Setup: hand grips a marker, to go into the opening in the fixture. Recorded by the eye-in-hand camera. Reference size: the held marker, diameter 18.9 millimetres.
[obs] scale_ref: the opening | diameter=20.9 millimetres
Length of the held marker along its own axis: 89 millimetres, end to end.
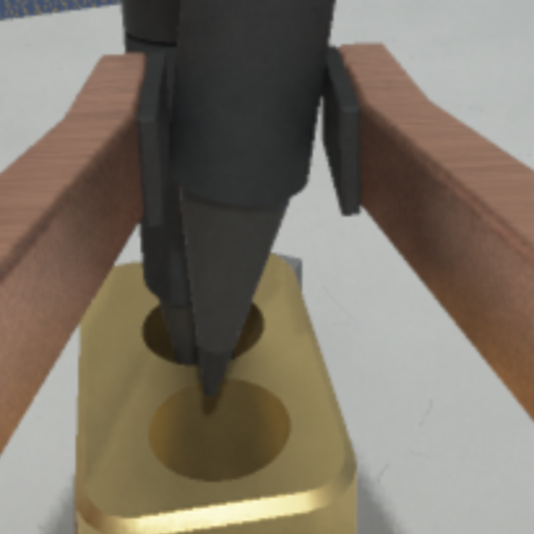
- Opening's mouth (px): (219, 426)
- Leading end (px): (210, 391)
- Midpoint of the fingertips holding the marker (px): (244, 96)
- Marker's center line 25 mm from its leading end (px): (228, 243)
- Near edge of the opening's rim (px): (223, 481)
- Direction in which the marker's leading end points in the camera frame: [-0.12, 0.93, 0.33]
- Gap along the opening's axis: 0.69 cm
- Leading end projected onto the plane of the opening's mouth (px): (212, 430)
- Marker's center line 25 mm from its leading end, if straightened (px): (201, 241)
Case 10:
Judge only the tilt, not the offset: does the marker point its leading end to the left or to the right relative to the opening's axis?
Left
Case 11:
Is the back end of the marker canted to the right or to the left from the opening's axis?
Right
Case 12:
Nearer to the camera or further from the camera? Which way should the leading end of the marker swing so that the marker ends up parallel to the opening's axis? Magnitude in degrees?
1.2 deg nearer
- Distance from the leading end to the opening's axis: 0.13 cm
